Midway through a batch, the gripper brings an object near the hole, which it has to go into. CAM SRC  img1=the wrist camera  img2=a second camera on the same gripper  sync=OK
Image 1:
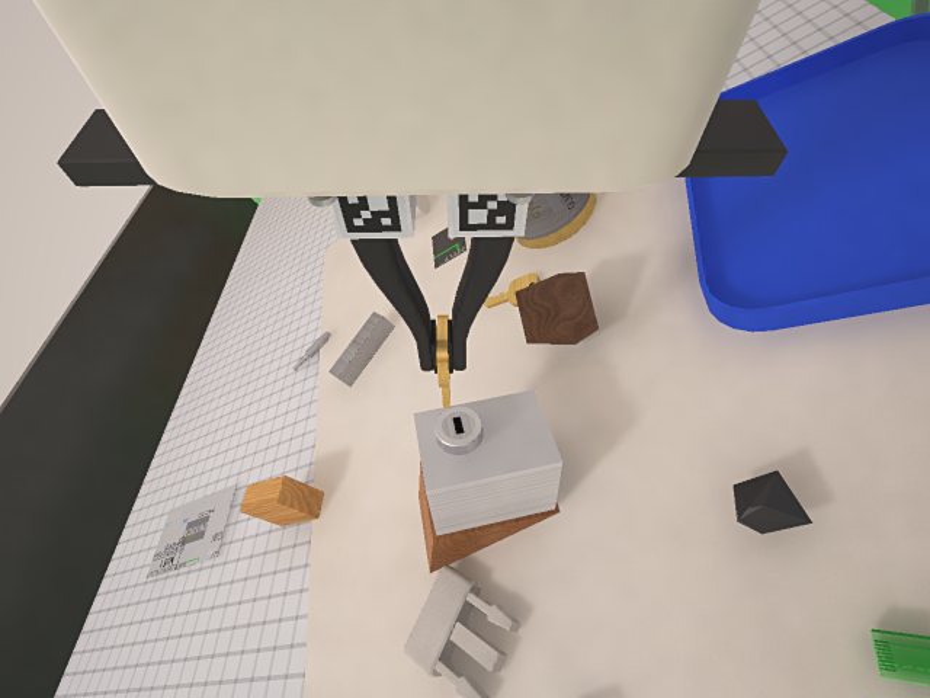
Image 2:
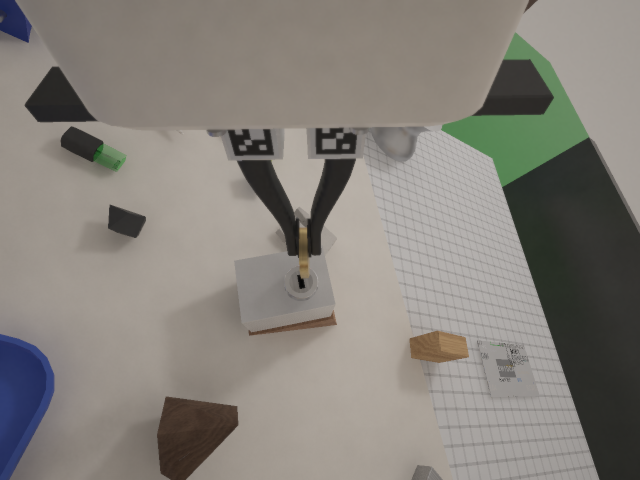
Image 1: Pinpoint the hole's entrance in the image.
(458, 425)
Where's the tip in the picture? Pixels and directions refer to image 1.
(447, 405)
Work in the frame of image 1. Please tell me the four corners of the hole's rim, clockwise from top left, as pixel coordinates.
(452, 417), (460, 416), (464, 432), (456, 434)
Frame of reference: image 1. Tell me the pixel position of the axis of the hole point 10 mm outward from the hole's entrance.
(456, 410)
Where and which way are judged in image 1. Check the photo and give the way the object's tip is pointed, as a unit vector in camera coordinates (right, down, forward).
[0.01, 0.71, 0.70]
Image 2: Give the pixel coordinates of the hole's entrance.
(301, 281)
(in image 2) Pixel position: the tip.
(307, 270)
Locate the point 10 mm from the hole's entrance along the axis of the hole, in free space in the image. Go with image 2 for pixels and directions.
(301, 276)
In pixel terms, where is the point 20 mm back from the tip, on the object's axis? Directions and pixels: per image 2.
(305, 259)
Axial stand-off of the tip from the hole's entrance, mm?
16.0 mm
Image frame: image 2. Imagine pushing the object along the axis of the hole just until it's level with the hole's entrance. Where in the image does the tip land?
(306, 278)
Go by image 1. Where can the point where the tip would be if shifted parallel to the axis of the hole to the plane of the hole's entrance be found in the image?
(450, 428)
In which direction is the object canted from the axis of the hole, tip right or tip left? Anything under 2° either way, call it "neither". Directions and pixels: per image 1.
left
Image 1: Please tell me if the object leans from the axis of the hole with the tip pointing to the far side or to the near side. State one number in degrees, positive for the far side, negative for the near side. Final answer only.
-1
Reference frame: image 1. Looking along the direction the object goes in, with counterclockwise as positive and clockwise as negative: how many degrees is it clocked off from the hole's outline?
-11°
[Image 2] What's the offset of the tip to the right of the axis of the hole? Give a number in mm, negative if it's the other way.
3.2
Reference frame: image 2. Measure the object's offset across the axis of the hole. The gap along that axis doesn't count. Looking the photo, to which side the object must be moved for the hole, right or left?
Left
